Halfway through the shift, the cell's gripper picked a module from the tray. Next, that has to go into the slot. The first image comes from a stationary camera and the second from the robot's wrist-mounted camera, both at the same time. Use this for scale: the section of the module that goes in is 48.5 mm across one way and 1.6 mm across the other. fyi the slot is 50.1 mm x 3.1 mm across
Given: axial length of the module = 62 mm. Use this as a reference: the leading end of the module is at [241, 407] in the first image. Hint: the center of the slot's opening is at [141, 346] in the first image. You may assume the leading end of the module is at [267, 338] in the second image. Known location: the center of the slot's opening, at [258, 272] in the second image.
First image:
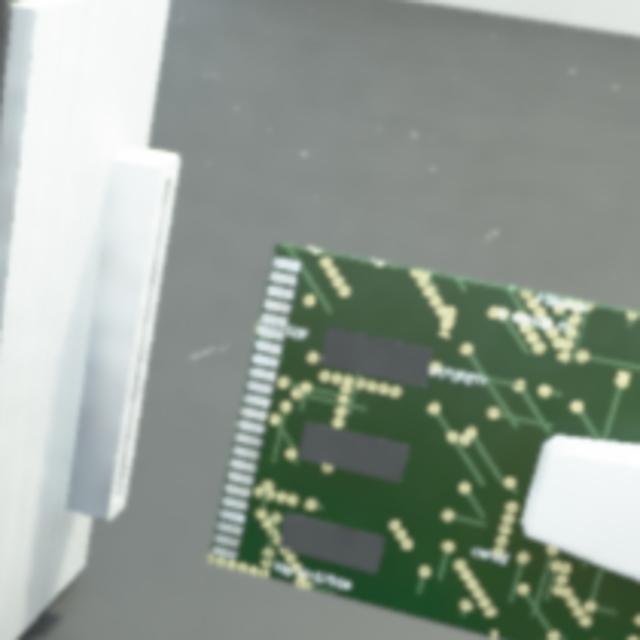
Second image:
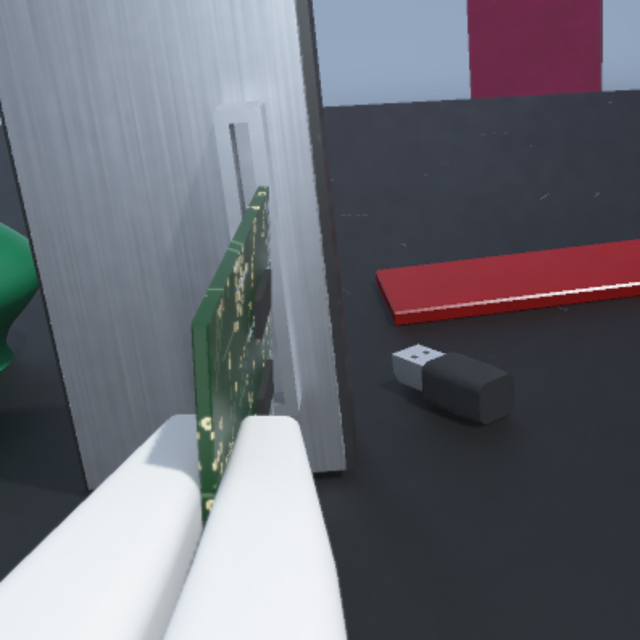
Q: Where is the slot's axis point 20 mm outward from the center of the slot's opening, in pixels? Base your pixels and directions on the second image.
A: [245, 309]
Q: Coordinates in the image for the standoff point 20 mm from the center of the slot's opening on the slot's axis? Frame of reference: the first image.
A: [274, 376]
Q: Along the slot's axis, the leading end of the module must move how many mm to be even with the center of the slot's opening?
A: 16 mm
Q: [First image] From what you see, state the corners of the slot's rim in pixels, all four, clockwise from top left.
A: [165, 179], [171, 175], [121, 497], [114, 503]
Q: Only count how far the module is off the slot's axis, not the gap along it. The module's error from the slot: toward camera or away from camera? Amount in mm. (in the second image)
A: Away from camera, 5 mm.
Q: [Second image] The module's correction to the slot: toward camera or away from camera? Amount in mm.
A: Toward camera, 5 mm.
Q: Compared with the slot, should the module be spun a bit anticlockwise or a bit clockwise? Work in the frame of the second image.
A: anticlockwise
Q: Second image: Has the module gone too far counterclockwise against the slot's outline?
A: No
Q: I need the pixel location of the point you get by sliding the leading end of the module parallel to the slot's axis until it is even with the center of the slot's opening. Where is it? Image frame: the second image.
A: [275, 307]
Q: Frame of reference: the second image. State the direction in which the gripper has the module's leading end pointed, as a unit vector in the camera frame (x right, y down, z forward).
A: [0.00, -0.39, 0.92]
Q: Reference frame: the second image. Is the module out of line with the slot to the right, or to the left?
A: right
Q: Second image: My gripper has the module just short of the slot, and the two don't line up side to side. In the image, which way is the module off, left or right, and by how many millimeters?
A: Right, 5 mm
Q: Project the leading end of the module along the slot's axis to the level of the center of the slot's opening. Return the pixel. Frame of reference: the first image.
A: [140, 384]
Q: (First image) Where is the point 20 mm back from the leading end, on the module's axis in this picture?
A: [377, 439]
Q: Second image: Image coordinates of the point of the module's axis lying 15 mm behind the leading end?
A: [257, 374]
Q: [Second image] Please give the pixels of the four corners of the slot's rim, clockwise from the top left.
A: [228, 123], [247, 122], [285, 404], [267, 405]
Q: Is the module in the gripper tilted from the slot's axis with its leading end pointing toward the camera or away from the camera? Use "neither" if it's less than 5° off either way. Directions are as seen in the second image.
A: neither
